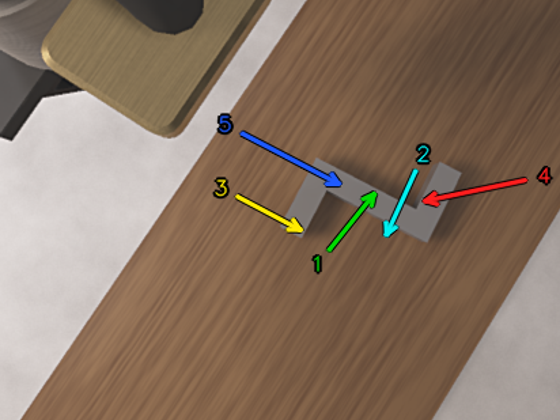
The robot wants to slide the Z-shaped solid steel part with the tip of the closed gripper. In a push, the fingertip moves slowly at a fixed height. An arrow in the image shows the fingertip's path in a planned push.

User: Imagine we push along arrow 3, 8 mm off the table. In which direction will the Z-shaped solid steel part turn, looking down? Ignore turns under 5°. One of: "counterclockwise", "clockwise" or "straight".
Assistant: counterclockwise

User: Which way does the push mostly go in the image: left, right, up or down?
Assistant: right

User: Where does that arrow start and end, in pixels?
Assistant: From (237, 196) to (300, 229)
